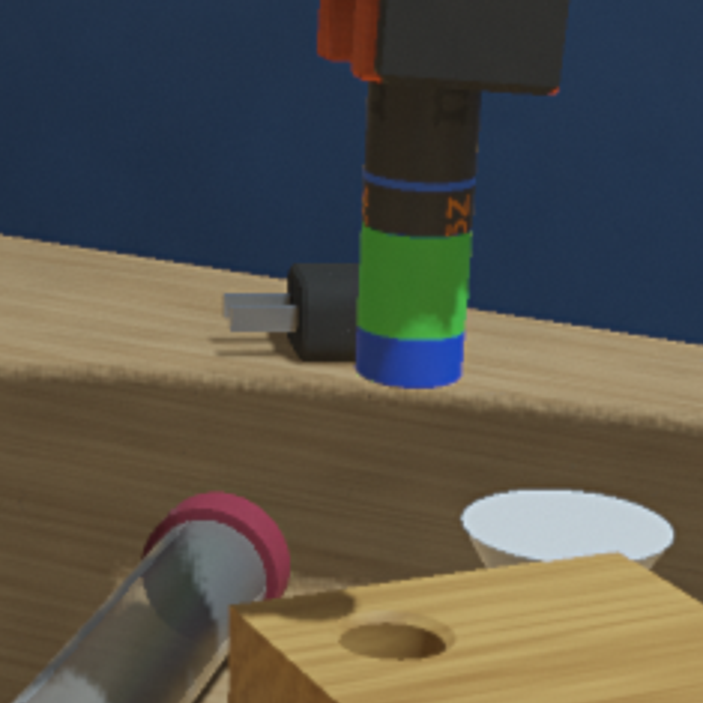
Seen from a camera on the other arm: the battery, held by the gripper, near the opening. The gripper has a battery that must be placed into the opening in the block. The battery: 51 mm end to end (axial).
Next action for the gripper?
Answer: It's lined up and straight, so guide it straight in.
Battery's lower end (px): [408, 374]
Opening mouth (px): [392, 634]
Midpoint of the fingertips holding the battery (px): [433, 73]
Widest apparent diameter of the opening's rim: 107 px
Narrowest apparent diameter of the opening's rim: 42 px
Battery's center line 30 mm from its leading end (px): [422, 137]
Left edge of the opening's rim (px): [339, 631]
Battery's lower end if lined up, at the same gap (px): [407, 374]
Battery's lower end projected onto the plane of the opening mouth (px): [393, 634]
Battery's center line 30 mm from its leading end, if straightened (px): [422, 137]
